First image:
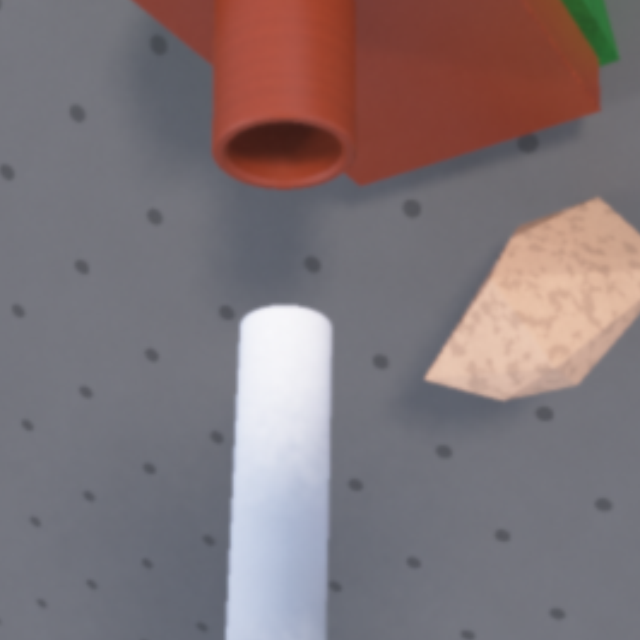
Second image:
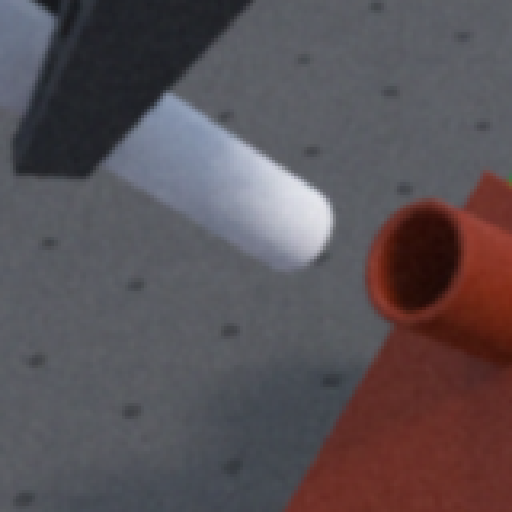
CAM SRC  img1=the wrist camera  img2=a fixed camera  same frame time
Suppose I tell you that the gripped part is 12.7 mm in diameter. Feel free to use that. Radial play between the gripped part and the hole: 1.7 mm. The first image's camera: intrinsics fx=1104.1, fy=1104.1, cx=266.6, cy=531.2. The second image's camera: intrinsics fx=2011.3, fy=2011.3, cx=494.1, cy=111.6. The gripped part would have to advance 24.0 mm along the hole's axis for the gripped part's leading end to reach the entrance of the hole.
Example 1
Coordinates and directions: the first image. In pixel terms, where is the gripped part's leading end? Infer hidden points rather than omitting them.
(286, 328)

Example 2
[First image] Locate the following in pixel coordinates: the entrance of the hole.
(284, 155)

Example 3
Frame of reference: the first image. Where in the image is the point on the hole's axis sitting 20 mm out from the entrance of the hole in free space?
(284, 290)

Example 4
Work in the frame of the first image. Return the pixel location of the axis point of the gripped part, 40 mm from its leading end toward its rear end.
(277, 608)

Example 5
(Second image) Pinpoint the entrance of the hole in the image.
(414, 261)

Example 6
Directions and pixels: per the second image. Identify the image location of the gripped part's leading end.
(294, 230)

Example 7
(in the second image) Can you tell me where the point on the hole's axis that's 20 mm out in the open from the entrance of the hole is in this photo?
(331, 223)

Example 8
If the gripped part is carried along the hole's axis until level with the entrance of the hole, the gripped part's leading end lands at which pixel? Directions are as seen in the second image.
(396, 274)

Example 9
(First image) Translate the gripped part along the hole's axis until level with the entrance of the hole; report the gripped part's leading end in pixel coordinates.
(286, 169)

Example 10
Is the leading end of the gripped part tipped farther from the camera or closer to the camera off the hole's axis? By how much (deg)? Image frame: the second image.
Farther, 3°

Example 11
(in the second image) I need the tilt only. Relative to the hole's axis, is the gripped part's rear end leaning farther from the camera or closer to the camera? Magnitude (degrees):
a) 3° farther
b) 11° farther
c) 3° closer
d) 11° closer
c

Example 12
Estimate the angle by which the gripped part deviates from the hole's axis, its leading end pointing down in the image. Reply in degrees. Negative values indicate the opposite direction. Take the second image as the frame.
6

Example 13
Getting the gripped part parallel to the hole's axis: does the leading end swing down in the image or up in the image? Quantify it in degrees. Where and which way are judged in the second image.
Up, 6°

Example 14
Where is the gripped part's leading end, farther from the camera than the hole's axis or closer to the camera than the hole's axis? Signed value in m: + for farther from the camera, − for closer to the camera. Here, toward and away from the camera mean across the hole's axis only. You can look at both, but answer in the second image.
0.0023

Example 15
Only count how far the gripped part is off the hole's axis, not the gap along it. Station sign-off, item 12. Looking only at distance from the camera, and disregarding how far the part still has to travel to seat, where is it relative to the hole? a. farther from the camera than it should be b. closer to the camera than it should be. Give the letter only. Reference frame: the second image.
a

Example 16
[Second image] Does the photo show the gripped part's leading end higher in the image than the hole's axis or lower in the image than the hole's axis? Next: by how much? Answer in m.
Lower, 0.0029 m

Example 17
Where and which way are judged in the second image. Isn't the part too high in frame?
No
